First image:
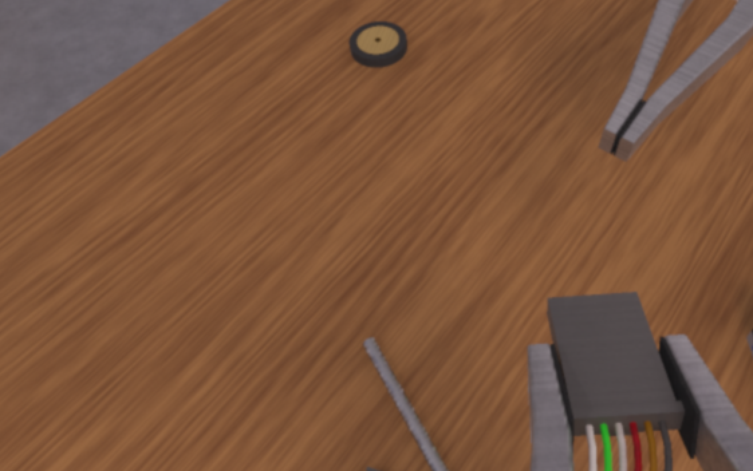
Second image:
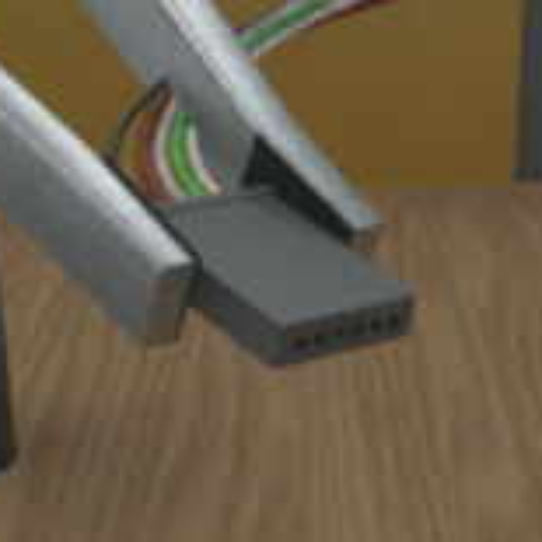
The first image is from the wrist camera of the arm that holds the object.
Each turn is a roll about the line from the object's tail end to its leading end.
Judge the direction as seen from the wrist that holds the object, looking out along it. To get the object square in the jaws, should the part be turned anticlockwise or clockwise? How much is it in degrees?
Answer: 0.0°

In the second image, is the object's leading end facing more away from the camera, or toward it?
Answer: Toward

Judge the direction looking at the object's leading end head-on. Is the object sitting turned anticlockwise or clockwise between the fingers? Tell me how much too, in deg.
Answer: 0.0°
